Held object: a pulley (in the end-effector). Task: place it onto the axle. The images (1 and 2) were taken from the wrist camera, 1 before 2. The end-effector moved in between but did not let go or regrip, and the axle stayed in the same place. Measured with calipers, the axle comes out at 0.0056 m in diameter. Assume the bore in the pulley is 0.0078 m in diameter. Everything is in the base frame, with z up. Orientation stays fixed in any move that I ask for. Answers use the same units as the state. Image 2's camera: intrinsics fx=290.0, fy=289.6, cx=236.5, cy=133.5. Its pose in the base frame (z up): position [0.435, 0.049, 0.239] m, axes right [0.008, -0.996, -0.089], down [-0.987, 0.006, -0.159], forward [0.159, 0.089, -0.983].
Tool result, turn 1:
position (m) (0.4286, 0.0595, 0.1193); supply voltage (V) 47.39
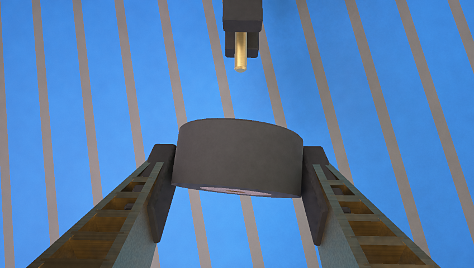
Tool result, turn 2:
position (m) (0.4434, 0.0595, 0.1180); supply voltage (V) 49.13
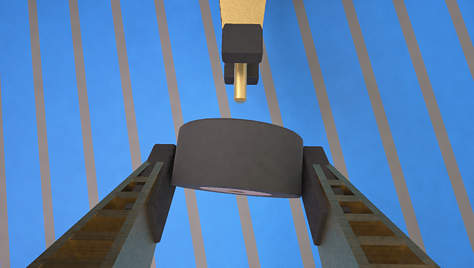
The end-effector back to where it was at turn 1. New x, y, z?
(0.4286, 0.0595, 0.1193)
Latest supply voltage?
49.13 V
